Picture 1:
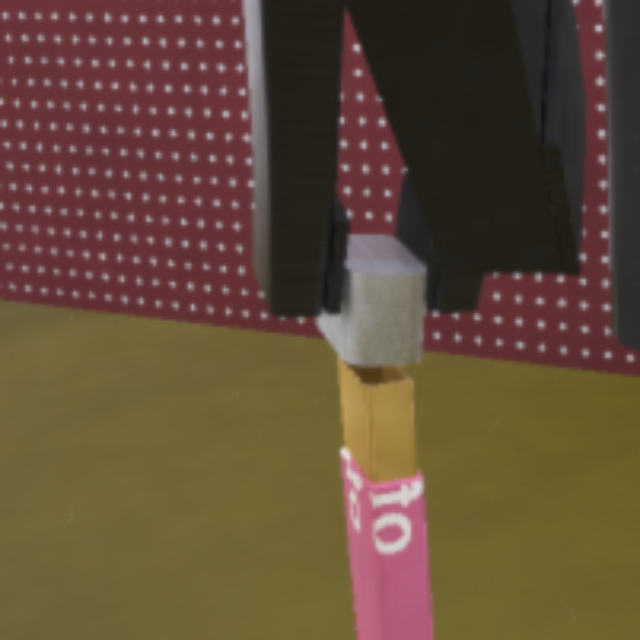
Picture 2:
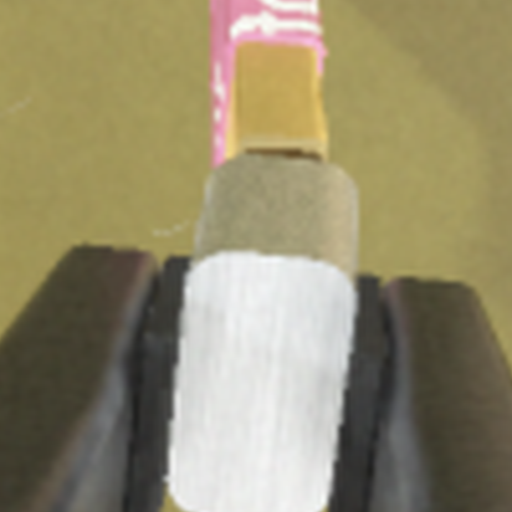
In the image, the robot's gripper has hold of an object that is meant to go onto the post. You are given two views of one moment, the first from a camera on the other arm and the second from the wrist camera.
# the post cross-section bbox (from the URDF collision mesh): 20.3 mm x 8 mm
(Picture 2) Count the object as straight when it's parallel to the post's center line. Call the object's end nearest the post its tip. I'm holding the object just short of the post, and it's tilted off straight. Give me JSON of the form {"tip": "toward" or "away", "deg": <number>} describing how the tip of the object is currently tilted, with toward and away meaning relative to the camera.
{"tip": "away", "deg": 4.7}
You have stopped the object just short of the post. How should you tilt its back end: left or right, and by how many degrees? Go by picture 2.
Right, 5.5°
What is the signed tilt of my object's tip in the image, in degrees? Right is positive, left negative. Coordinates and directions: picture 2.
5.5°
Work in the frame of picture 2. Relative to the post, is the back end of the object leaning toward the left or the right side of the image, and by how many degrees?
Toward the left side, 5.5 degrees
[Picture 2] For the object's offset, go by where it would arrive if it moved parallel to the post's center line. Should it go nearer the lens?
Yes
